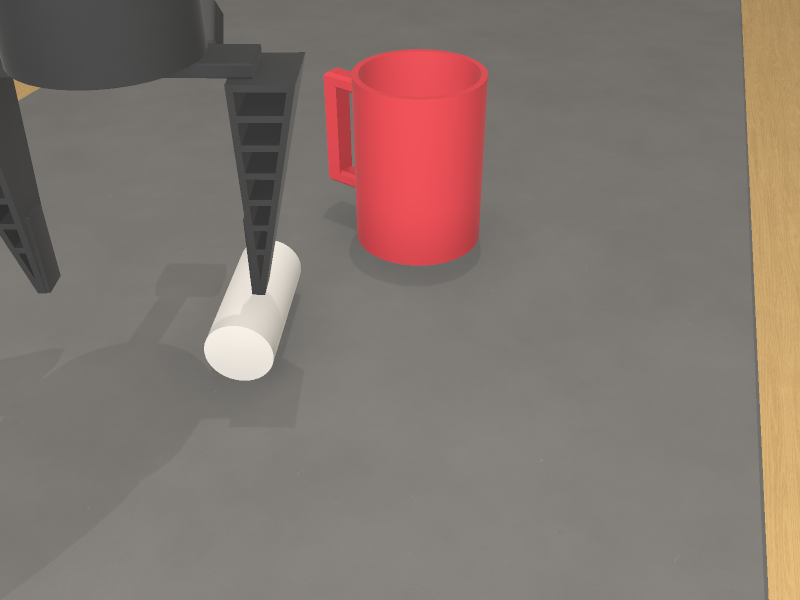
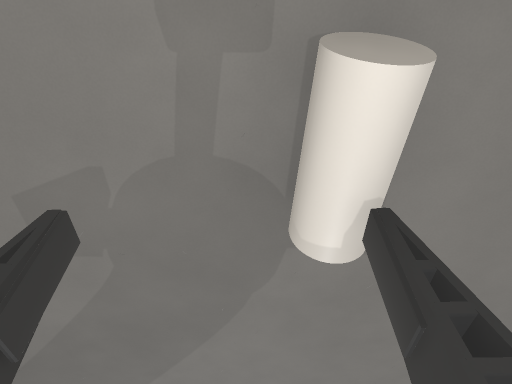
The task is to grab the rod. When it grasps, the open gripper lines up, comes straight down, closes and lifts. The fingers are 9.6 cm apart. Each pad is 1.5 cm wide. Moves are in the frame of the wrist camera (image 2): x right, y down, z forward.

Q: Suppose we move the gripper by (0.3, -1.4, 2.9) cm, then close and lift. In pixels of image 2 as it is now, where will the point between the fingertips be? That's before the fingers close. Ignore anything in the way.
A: (235, 184)

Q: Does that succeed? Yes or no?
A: No
